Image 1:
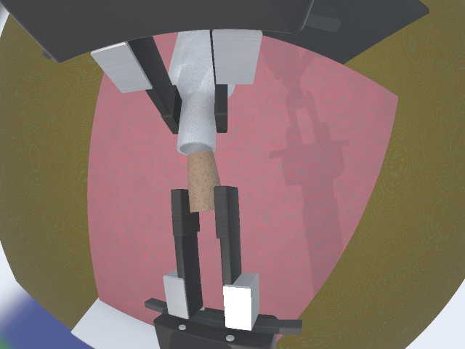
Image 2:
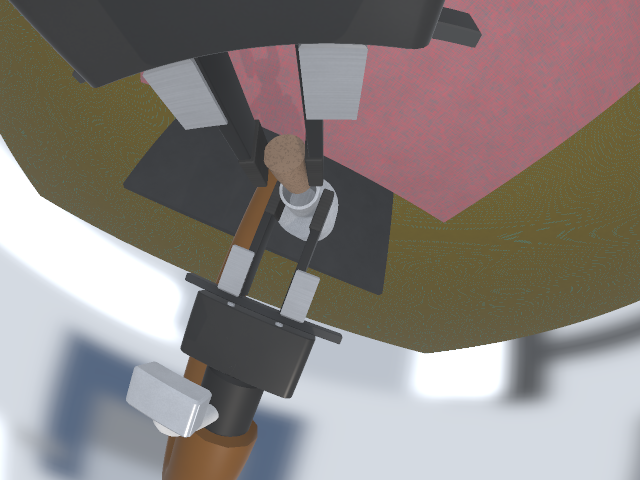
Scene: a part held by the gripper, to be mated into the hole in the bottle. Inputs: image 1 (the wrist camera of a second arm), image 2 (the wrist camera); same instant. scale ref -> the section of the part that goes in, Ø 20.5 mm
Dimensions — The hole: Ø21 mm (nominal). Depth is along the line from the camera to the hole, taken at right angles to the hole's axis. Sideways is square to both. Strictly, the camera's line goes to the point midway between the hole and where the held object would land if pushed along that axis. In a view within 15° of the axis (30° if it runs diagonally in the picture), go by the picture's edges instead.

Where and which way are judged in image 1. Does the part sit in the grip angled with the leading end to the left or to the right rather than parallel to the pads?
left

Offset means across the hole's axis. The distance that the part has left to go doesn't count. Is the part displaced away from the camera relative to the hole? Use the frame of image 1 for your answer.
Yes

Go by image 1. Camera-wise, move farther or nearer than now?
Nearer

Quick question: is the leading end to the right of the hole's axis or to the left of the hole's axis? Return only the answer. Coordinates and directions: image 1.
right

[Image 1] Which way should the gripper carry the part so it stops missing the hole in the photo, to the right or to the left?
It should carry it to the left.

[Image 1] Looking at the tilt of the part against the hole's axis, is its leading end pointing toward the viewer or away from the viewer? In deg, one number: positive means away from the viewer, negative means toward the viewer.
-4

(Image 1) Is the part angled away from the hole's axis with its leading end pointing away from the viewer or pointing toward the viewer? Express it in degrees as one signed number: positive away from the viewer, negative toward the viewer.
-4

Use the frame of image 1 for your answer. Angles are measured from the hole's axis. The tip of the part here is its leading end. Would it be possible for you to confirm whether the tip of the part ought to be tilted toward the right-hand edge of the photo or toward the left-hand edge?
It ought to be tilted toward the right-hand edge.

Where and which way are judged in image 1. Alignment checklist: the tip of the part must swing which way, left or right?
right

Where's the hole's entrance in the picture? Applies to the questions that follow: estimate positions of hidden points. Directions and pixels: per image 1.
x=196, y=150

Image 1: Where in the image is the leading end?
x=200, y=154

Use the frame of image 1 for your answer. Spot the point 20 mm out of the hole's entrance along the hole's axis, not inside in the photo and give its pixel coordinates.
x=194, y=180

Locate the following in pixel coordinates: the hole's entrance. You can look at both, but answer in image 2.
x=299, y=189

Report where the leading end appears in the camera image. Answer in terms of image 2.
x=298, y=180

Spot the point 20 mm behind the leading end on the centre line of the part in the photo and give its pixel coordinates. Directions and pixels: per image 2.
x=291, y=166

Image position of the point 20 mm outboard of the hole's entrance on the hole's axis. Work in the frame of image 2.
x=295, y=181

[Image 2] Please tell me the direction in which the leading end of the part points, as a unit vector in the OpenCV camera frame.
[0.14, 0.17, 0.98]

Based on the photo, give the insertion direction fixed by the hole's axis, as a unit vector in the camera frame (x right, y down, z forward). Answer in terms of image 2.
[0.05, 0.03, 1.00]

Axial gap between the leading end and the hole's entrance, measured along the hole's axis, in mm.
1.6 mm

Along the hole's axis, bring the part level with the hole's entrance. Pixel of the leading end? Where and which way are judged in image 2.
x=298, y=181

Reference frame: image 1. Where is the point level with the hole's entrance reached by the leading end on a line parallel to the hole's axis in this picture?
x=200, y=152

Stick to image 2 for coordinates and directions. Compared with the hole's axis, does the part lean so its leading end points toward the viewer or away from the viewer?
toward

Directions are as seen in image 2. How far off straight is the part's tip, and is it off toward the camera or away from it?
9°, toward the camera
